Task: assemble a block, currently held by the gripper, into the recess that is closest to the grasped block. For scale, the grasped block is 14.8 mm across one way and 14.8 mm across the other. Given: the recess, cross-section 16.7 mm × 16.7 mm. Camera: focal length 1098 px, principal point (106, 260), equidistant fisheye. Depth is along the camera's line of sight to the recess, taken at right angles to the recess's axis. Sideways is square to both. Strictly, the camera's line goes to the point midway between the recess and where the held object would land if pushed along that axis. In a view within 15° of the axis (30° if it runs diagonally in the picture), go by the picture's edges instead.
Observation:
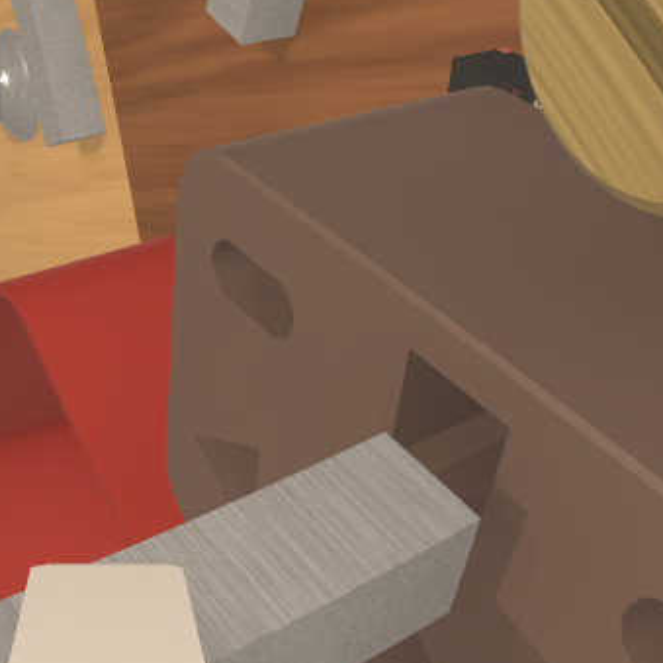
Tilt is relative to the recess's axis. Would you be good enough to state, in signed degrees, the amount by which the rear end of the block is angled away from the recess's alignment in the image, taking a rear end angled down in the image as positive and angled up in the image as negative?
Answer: +2°

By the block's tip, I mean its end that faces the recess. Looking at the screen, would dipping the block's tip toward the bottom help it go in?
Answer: Yes

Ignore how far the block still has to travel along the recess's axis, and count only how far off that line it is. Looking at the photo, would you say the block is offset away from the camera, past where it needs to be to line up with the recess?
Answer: No

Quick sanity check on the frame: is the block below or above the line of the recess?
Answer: Below
